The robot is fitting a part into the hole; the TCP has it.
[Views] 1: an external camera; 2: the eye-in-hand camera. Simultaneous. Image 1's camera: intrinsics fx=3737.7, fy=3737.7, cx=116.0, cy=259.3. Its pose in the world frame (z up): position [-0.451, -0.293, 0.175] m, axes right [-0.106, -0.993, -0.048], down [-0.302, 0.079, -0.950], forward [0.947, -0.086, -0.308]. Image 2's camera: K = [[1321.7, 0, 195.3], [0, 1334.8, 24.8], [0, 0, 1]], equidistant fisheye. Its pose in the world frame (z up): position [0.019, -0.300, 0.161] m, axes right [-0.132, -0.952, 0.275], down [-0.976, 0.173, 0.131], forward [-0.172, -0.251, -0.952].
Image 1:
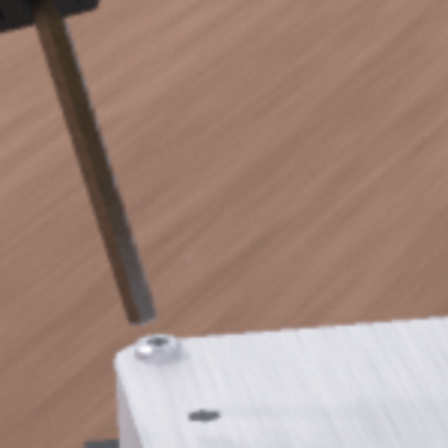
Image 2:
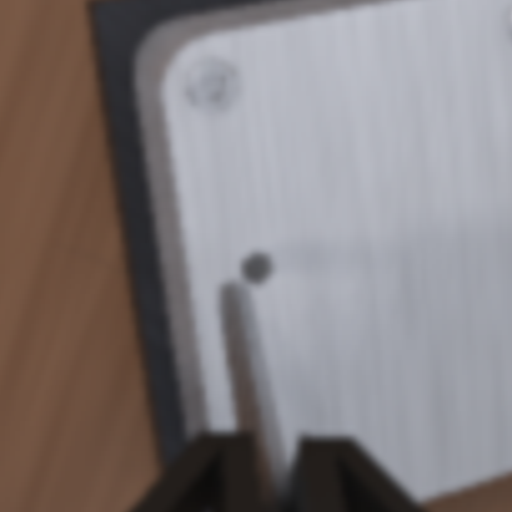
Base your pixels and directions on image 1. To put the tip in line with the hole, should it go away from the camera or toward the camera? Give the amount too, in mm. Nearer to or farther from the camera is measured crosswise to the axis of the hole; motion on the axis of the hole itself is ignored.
Toward, 1.6 mm

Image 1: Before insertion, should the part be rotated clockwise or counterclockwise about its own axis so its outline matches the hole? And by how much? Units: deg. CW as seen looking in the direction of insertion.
Unclear from this view: probably between 7° clockwise and 32° counterclockwise. I'd look again from closer, or from another side.

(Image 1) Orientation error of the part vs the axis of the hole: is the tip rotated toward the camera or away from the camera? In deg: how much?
Away, 2°

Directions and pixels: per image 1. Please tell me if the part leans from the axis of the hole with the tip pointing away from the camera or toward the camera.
Away

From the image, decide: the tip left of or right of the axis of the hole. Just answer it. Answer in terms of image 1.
Left

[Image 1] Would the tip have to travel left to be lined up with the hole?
No

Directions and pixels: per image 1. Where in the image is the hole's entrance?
(204, 415)

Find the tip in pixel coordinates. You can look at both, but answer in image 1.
(143, 319)

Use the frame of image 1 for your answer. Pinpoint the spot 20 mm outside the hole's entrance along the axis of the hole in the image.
(197, 256)

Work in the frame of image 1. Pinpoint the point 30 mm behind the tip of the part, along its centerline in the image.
(71, 87)

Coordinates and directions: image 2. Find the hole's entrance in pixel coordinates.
(257, 268)

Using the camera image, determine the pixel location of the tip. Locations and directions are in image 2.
(233, 294)

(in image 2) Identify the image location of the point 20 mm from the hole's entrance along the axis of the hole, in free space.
(318, 326)

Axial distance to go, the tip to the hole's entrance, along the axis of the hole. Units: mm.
11.9 mm

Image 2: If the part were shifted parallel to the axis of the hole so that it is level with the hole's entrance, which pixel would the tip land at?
(202, 262)

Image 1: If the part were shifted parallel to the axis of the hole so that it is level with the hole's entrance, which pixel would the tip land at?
(148, 413)
